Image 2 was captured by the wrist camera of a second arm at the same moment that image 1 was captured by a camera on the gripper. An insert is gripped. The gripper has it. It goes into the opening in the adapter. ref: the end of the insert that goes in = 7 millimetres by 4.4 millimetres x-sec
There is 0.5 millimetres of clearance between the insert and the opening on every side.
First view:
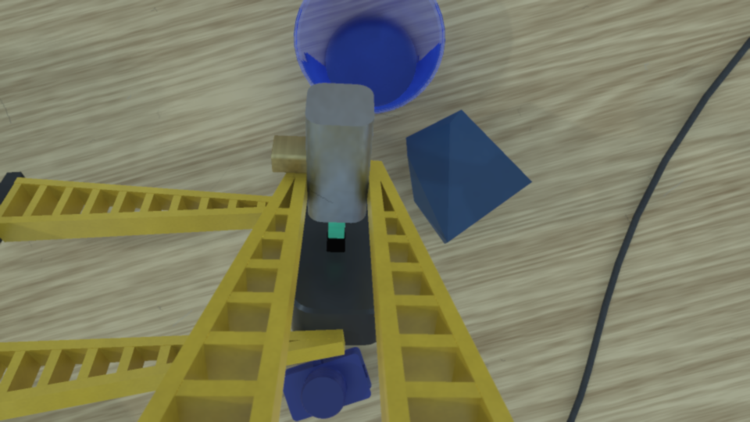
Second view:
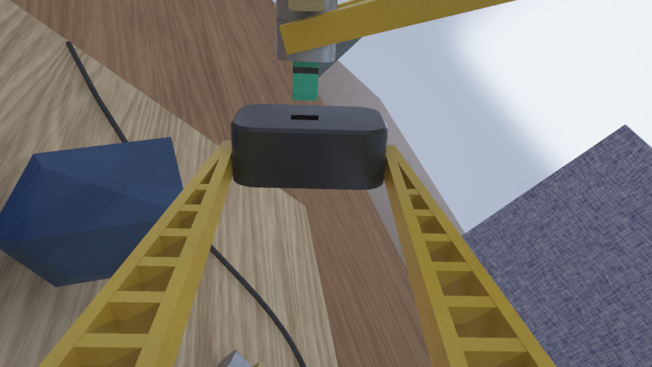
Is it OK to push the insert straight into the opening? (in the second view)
Yes. It's lined up and straight, so slide it straight in.
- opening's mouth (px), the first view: [336, 241]
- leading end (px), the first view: [336, 229]
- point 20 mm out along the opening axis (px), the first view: [337, 191]
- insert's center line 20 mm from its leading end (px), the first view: [338, 176]
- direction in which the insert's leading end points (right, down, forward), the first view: [-0.07, 0.68, 0.73]
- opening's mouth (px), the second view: [304, 117]
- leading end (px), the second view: [305, 98]
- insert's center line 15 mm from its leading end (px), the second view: [306, 43]
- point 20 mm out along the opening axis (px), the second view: [306, 45]
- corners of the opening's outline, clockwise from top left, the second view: [291, 114], [318, 115], [318, 120], [290, 119]
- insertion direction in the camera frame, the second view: [-0.04, 0.92, 0.40]
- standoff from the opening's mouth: 5 mm
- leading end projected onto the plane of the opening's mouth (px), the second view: [304, 117]
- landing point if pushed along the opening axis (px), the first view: [336, 241]
